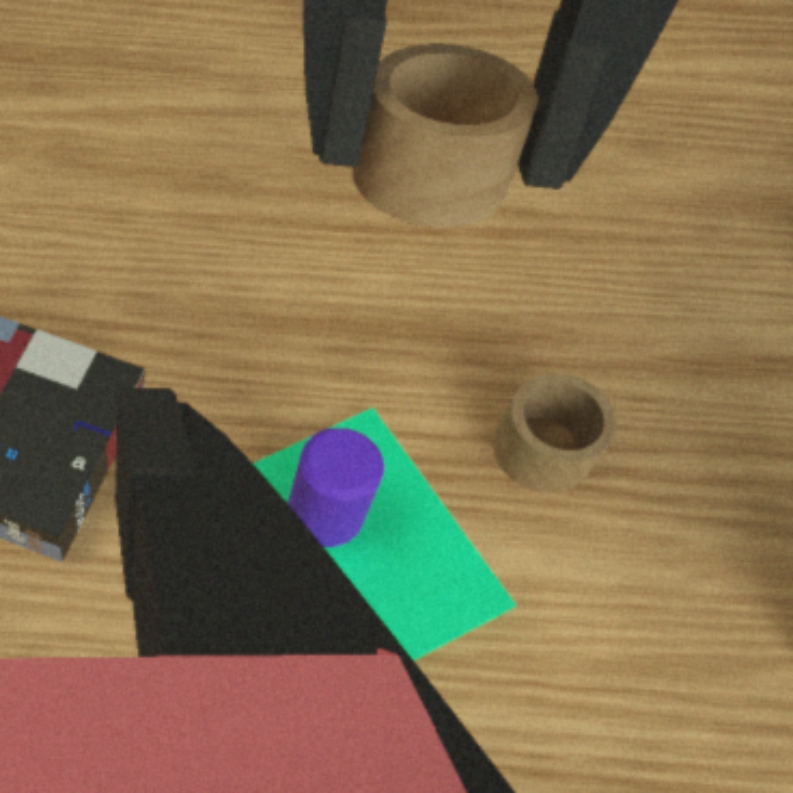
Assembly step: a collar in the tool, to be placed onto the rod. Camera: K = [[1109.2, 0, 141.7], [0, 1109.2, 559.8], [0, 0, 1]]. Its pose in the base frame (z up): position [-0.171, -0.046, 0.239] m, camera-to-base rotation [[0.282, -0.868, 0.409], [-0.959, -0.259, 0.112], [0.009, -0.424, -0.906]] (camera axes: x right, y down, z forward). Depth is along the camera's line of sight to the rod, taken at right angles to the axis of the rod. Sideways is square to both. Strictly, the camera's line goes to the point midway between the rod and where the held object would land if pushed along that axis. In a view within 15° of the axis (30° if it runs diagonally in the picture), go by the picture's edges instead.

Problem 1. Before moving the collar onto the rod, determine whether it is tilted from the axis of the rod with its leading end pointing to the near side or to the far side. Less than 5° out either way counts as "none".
Near side

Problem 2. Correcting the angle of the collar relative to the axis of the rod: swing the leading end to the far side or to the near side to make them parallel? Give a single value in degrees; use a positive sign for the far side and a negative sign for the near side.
11

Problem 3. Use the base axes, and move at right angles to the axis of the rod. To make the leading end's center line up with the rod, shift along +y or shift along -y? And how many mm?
-y, 1.2 mm

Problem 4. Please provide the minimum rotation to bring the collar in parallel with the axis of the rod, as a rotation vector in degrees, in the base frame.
[2, -11, 0]

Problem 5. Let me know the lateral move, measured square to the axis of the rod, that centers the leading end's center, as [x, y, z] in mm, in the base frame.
[-8.4, -1.2, 0.0]

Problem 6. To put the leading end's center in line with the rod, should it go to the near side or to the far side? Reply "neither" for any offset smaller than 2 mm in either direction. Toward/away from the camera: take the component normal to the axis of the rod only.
Near side

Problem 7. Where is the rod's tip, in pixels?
(343, 459)

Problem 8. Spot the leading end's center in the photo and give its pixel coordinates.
(428, 179)

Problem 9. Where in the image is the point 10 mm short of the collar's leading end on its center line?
(441, 131)

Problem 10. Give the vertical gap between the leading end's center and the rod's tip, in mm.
87.6 mm

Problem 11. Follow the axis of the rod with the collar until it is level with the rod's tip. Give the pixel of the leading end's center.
(345, 430)
